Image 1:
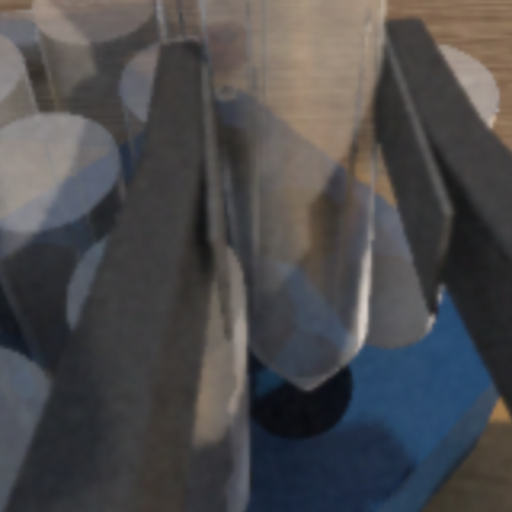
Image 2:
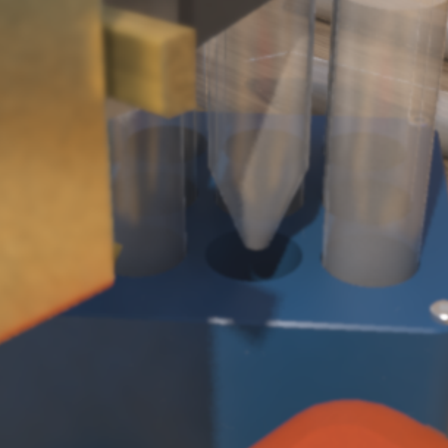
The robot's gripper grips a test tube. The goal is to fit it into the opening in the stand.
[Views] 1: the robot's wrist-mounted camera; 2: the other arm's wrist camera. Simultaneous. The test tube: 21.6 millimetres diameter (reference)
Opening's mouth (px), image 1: [295, 381]
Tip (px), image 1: [306, 376]
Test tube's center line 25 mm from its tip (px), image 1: [303, 300]
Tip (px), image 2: [256, 243]
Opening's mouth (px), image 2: [253, 254]
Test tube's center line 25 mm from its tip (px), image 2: [258, 139]
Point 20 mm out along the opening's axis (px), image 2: [255, 177]
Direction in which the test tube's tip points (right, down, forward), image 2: [0.00, 0.86, 0.52]
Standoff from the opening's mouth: 4.3 mm
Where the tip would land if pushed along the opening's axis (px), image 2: [256, 259]
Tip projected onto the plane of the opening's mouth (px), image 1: [305, 386]
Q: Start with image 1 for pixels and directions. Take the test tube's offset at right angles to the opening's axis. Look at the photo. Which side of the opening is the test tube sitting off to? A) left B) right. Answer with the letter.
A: B
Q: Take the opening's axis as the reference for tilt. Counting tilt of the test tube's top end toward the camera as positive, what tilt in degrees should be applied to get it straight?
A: 3°
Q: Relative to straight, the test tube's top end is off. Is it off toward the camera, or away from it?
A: away
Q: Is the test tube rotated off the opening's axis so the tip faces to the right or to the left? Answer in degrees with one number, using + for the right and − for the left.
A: 4
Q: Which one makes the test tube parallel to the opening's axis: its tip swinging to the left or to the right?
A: Left
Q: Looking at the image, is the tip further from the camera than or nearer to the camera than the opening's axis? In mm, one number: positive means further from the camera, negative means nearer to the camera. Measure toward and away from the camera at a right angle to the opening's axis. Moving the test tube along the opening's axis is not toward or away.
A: -0.9
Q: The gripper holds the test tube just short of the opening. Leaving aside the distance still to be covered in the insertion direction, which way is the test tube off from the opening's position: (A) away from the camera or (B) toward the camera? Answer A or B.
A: B
